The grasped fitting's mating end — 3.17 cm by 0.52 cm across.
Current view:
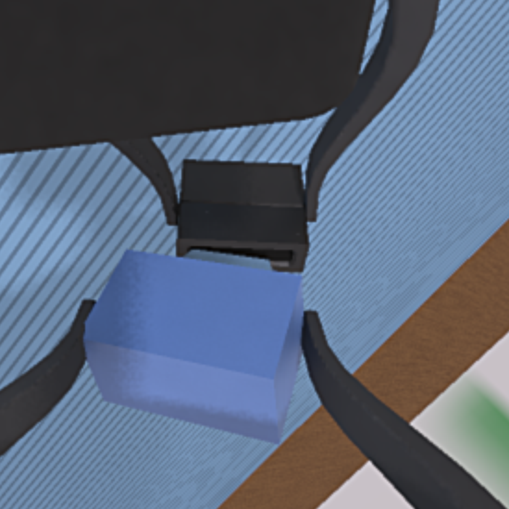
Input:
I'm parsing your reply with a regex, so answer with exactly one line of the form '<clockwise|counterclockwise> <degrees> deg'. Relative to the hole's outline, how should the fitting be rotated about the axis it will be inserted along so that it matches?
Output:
clockwise 10 deg
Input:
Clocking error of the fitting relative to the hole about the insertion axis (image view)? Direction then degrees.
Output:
CCW 10 deg
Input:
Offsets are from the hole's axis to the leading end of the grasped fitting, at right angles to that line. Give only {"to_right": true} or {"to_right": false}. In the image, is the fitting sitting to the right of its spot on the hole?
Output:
{"to_right": false}
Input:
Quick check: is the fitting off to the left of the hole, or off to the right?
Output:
It's off to the left.
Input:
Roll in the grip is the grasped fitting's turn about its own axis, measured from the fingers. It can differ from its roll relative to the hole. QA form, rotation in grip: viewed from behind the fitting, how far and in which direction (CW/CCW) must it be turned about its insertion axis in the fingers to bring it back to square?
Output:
10° CW
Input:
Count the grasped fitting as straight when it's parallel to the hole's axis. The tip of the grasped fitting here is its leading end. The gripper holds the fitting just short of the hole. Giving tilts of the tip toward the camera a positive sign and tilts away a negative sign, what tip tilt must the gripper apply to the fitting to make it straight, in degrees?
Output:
+5°
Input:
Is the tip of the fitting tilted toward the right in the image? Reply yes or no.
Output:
yes
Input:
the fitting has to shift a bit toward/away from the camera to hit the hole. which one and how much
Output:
away, 17 mm
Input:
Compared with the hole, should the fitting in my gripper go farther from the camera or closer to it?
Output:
It should go farther from the camera.
